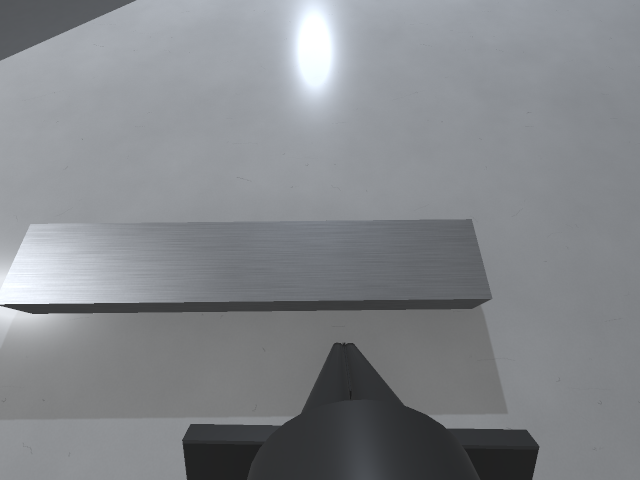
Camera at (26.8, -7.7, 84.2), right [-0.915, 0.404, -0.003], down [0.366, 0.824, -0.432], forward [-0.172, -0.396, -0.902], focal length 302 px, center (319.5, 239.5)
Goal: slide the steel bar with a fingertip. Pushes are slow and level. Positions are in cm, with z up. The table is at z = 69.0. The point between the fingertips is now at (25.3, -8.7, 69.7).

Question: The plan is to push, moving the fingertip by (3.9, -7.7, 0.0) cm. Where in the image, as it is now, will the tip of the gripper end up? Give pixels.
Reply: (214, 238)

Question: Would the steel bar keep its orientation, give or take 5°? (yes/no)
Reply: yes

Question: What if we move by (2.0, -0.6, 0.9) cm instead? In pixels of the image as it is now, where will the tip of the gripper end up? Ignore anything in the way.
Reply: (296, 352)
